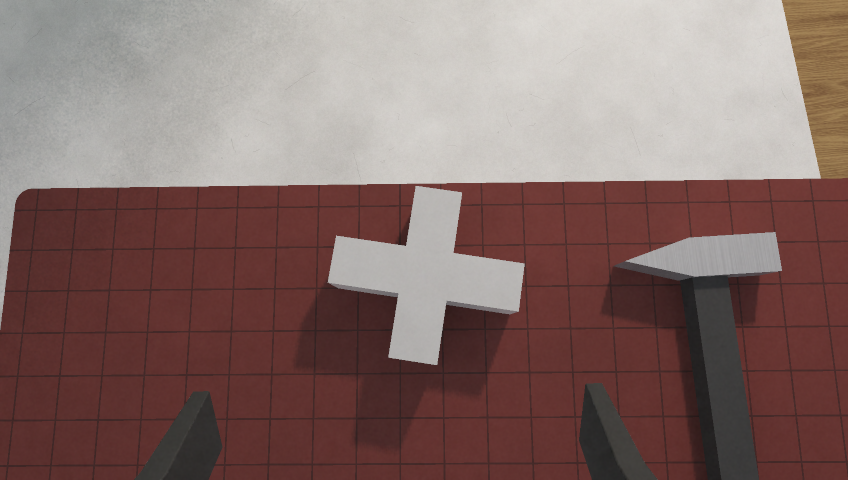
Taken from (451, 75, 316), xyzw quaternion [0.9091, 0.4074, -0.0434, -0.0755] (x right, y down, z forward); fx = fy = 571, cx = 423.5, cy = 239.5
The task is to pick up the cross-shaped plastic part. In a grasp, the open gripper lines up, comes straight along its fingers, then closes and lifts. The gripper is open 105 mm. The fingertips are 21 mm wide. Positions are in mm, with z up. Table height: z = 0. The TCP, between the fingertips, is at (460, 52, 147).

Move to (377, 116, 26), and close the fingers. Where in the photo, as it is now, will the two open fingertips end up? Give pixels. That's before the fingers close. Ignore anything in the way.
(299, 182) and (498, 177)

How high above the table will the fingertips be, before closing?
26 mm

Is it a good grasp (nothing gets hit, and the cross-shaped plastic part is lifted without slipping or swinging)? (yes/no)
yes

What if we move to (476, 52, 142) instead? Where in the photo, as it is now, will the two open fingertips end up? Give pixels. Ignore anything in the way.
(254, 460) and (616, 453)

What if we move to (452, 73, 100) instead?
(292, 347) and (574, 340)

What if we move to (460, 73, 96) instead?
(307, 365) and (586, 359)
